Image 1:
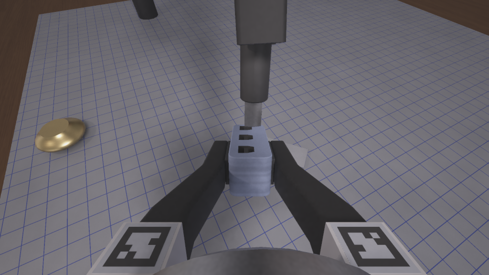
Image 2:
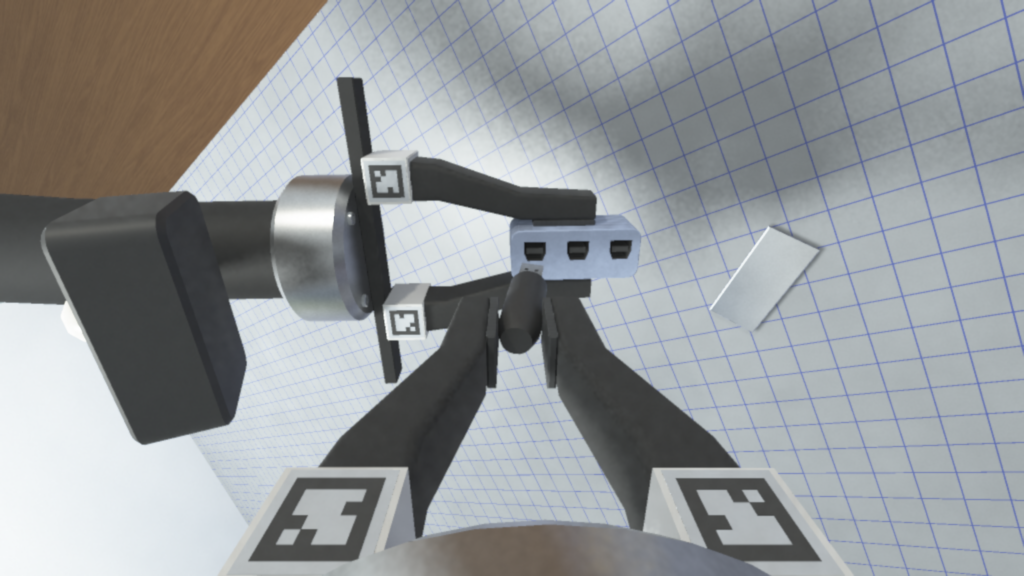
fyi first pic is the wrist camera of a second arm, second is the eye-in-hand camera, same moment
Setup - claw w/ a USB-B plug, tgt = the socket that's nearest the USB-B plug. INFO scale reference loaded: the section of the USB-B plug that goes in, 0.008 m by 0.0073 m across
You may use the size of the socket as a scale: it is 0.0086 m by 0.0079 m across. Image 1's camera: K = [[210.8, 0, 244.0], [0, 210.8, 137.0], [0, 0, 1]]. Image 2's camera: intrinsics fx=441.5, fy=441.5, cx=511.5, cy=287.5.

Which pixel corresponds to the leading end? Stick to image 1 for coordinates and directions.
(253, 123)

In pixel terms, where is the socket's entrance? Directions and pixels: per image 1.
(246, 149)

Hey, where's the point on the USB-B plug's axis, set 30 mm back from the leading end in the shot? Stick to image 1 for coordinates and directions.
(255, 54)

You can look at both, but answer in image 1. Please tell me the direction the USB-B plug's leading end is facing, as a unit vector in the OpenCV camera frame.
[-0.01, 0.87, 0.50]

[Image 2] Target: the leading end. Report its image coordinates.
(531, 273)

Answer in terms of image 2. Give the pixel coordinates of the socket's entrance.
(535, 251)

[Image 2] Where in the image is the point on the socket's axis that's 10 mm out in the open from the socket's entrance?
(537, 260)

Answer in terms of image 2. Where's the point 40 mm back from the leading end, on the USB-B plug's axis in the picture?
(519, 327)

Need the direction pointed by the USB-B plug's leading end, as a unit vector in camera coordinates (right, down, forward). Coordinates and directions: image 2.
[0.13, -0.42, 0.90]

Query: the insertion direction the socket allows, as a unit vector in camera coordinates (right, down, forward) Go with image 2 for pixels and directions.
[-0.03, -0.41, 0.91]

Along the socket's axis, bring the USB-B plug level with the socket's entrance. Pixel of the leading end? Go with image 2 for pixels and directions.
(529, 259)

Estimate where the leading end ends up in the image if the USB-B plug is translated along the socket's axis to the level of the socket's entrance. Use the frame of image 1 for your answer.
(252, 151)

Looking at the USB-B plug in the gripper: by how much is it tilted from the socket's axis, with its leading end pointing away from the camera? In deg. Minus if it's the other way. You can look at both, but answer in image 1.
+9.2

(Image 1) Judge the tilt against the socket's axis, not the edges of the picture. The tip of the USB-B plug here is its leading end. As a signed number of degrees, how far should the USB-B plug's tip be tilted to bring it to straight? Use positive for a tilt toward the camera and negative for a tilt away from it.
+9.2°

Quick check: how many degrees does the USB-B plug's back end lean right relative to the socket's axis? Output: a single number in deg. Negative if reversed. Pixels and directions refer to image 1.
+0.8

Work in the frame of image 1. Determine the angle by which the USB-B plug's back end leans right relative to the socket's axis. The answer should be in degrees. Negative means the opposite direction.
+0.8

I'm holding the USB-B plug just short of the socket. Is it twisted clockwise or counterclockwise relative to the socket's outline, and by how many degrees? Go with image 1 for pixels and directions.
Clockwise, 5.9 degrees.

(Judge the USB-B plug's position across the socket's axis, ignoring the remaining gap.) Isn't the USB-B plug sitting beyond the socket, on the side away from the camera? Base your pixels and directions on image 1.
No

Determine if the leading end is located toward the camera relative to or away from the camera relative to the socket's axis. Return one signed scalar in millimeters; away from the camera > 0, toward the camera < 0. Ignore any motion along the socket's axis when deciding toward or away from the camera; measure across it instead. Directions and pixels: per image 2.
+2.7
